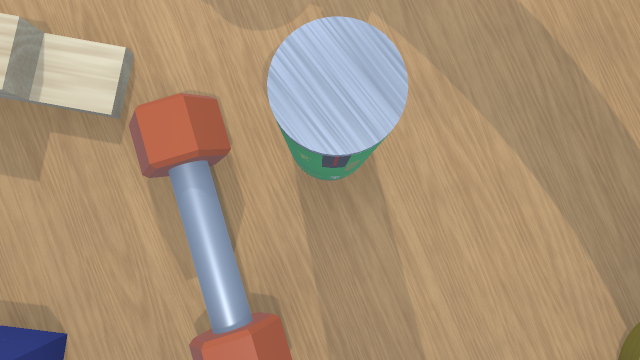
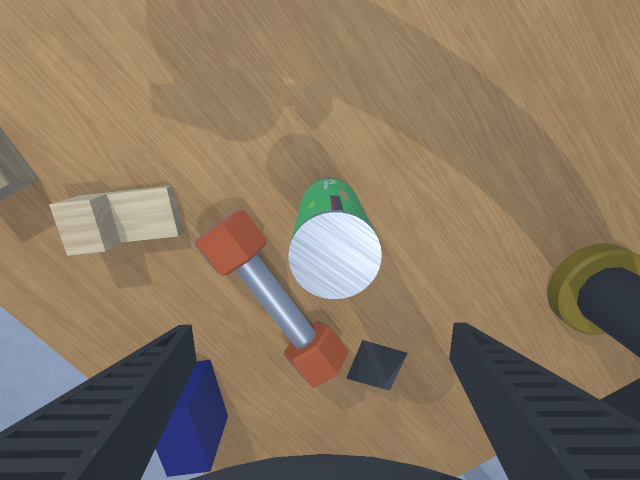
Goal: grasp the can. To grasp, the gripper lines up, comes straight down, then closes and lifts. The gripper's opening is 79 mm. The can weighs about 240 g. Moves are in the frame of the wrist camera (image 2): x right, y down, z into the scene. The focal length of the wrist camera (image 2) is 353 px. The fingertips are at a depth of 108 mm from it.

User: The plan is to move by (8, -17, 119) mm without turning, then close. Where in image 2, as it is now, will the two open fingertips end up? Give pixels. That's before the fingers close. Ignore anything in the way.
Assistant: (272, 263) and (394, 262)

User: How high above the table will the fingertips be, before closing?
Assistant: 111 mm

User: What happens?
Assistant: It's held firmly, and lifts cleanly.
